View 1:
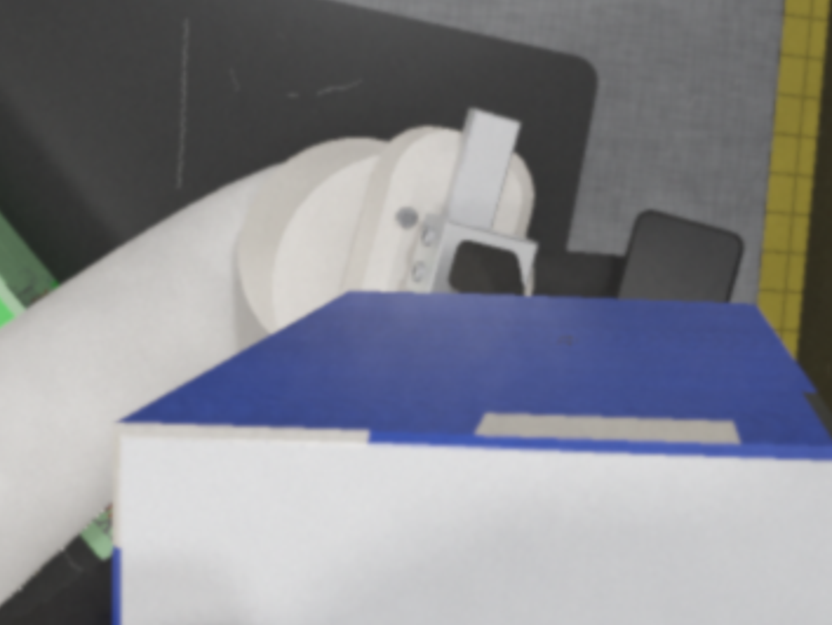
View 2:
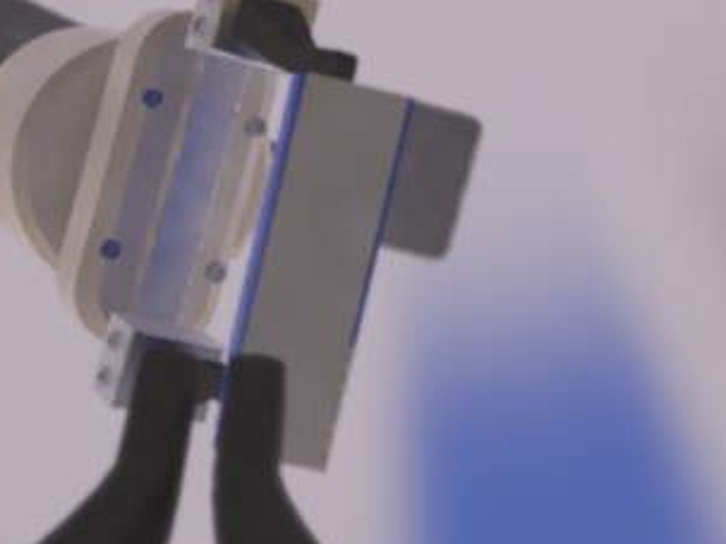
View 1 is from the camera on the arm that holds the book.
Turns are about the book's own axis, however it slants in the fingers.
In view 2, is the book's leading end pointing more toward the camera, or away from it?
Toward

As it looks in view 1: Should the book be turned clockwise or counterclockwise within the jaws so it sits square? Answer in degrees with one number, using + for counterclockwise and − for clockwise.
2

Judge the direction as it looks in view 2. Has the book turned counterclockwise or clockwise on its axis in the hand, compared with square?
Counterclockwise

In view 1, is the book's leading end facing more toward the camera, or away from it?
Away
